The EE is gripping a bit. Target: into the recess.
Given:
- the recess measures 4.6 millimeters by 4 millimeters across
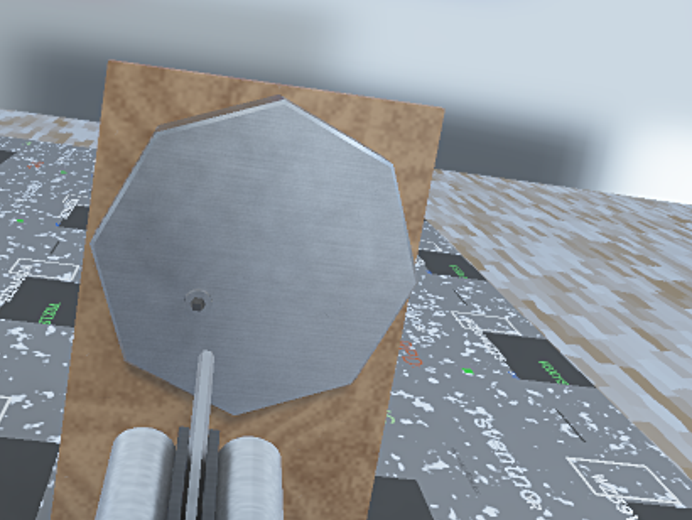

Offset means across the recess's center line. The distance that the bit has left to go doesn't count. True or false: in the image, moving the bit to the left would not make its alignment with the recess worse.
True
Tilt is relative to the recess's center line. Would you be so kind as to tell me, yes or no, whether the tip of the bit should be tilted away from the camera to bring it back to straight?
Yes
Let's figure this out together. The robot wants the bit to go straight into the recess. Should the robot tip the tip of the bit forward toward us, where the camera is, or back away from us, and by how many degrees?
Back away from us, 13 degrees.
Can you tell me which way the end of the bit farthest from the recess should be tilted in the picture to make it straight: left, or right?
Right
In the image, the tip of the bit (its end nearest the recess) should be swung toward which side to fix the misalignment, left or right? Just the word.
left
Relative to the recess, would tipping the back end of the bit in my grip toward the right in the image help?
Yes
